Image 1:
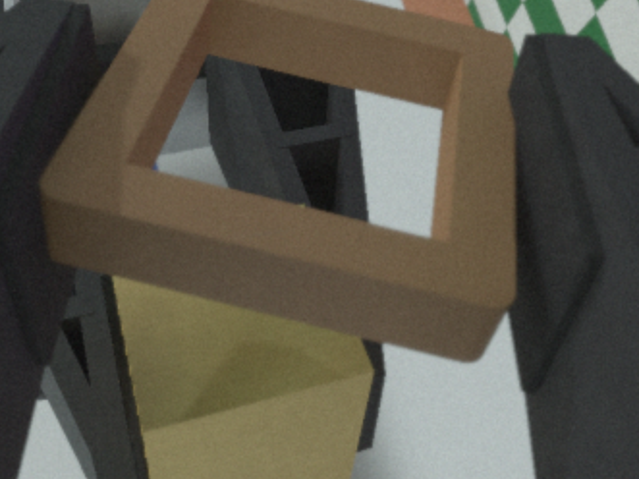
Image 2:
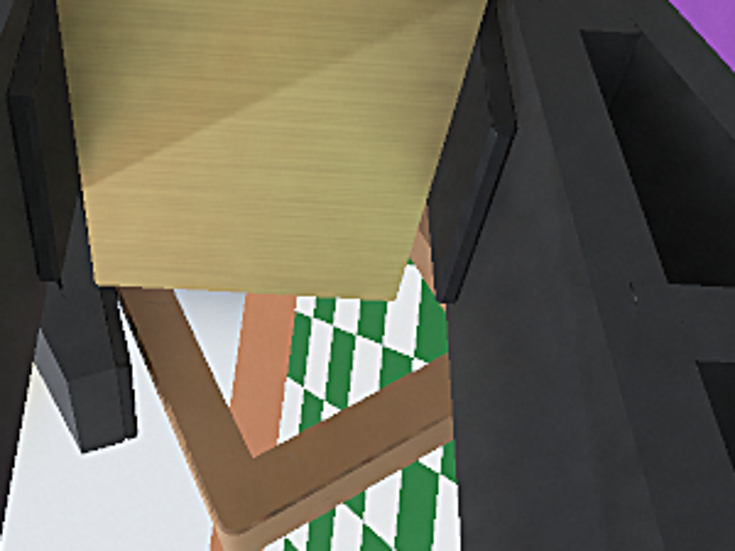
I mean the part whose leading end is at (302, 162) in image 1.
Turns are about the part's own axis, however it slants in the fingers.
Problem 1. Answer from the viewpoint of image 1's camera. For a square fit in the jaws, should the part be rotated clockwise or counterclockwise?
counterclockwise

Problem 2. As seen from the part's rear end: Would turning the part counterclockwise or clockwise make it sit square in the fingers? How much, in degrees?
counterclockwise, 8.9°

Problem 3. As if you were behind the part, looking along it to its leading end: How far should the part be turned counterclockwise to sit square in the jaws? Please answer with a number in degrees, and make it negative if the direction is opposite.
8.9
